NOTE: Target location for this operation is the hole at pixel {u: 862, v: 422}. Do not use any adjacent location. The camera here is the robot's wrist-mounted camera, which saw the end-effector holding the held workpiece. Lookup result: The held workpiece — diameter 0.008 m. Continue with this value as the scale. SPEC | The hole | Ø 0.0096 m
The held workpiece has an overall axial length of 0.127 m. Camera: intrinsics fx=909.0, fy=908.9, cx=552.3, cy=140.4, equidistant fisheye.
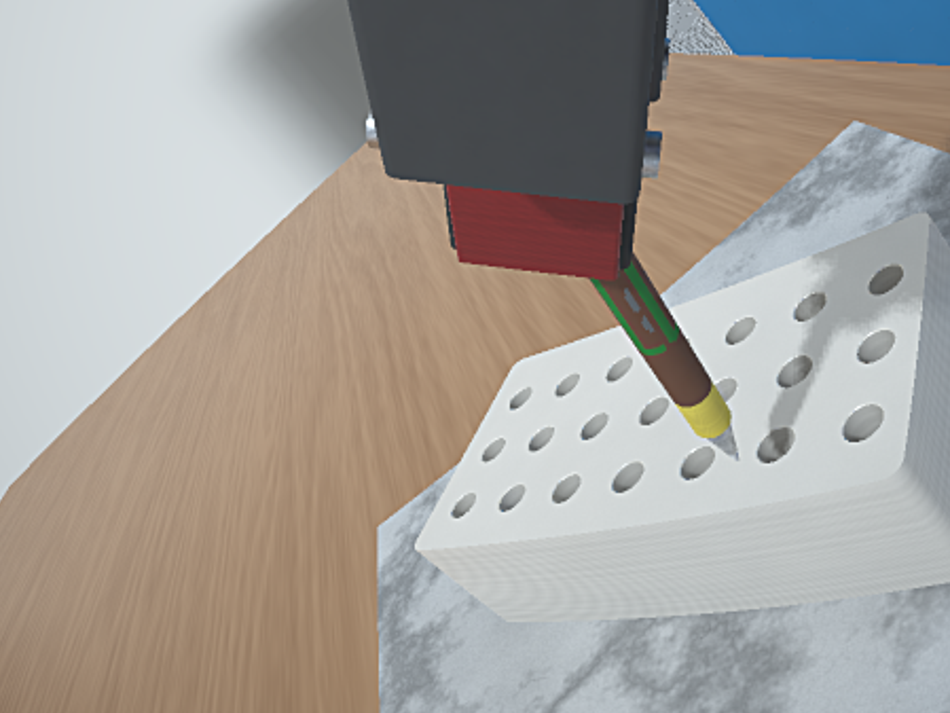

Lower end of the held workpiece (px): (737,460)
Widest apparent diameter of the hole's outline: 47 px
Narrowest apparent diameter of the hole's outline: 29 px
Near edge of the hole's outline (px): (873,432)
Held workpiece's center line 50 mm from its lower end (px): (648,322)
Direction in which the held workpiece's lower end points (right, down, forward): [0.44, 0.70, 0.56]
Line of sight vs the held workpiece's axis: 33°
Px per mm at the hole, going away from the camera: 3.1
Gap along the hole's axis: 10 mm
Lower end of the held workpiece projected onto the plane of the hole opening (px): (762,486)

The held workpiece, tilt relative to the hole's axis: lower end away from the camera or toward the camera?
Away

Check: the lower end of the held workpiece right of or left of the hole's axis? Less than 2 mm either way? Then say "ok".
Left

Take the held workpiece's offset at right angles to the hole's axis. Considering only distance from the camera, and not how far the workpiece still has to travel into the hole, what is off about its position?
It is too far from the camera

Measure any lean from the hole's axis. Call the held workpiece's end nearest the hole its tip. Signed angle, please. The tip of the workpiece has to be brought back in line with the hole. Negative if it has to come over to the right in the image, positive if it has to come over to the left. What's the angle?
-7°

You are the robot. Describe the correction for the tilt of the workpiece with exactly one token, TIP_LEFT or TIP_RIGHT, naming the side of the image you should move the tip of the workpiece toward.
TIP_RIGHT
